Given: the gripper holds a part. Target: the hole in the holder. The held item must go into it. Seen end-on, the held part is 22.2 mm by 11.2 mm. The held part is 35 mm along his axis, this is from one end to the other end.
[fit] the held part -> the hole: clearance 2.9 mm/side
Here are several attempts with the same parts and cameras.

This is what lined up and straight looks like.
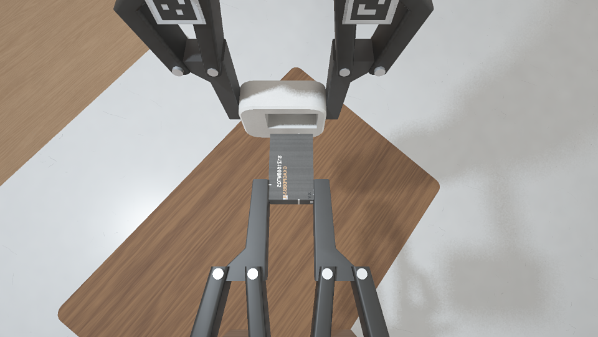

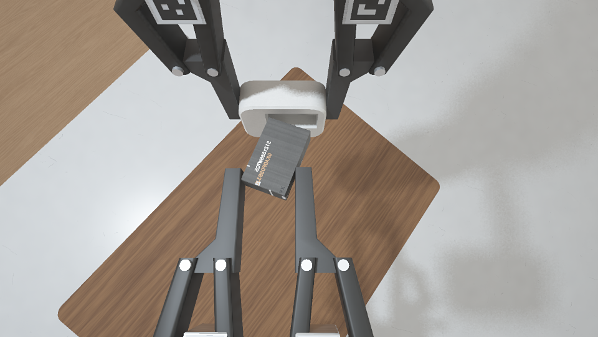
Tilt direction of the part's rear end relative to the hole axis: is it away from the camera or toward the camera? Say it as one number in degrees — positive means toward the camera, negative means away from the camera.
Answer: -1

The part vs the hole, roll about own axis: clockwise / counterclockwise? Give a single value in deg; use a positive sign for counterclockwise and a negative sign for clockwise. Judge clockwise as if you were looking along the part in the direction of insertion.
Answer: 2

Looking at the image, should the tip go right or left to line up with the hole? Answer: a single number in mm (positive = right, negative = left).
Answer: 0.8

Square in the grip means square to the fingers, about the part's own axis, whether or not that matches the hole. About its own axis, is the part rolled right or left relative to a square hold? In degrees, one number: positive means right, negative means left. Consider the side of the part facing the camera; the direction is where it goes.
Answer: 0
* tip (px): (290, 128)
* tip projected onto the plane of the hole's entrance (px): (290, 114)
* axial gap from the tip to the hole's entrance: 8.0 mm

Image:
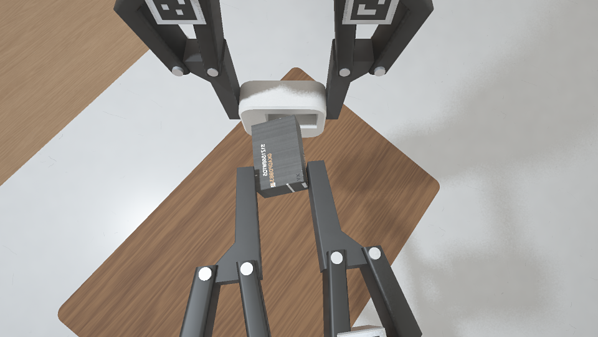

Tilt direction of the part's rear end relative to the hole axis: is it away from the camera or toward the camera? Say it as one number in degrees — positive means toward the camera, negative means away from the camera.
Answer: 8

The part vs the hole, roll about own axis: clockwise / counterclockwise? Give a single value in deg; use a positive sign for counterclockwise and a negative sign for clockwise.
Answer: 14

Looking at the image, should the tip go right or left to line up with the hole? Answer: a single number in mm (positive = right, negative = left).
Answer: 8.2

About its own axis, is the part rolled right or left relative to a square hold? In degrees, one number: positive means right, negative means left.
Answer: -18
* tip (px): (276, 125)
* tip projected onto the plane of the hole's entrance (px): (276, 111)
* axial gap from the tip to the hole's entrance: 8.2 mm

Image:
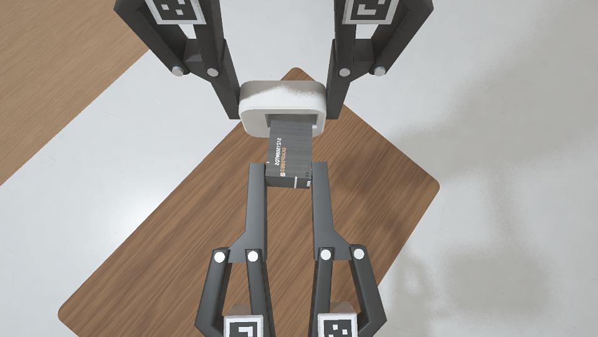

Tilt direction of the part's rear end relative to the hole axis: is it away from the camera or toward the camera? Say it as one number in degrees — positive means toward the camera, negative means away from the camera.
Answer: 13

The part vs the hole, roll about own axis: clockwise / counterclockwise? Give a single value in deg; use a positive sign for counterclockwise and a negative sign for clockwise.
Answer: -3

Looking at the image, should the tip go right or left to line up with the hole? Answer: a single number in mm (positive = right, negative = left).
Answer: 0.2

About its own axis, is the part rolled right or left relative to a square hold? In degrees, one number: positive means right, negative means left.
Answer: 4
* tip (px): (291, 127)
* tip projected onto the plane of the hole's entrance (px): (291, 123)
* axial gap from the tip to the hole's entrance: 2.2 mm

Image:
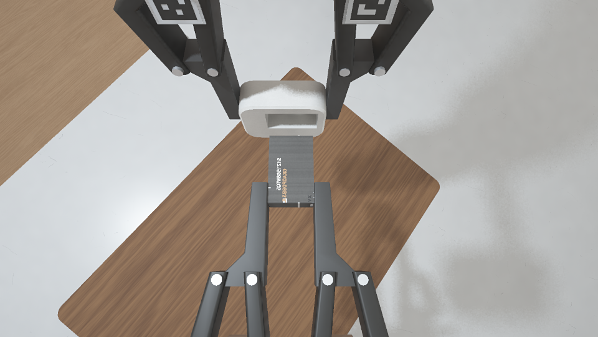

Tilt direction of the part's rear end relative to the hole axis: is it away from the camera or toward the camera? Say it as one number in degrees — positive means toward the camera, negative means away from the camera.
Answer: 0

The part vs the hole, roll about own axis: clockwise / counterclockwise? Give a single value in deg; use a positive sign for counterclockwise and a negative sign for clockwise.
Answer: 0

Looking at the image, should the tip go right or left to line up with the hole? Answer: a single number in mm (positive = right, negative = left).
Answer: 0.1

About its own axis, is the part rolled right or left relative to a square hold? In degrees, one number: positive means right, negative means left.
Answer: 0
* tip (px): (291, 139)
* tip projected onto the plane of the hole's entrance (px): (291, 119)
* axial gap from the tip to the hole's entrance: 12.0 mm

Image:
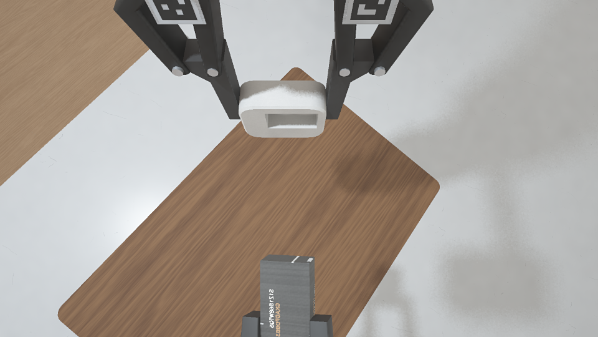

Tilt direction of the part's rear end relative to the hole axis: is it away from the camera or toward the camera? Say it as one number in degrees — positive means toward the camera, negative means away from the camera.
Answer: -16

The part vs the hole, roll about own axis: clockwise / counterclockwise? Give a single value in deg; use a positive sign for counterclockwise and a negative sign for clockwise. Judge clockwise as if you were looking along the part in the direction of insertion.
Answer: 14

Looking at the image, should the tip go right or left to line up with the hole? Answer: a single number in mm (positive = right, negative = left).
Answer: 1.4

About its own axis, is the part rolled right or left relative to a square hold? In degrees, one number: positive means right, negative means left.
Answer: 0
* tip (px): (287, 258)
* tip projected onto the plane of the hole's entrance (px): (289, 114)
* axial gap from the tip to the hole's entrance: 71.7 mm
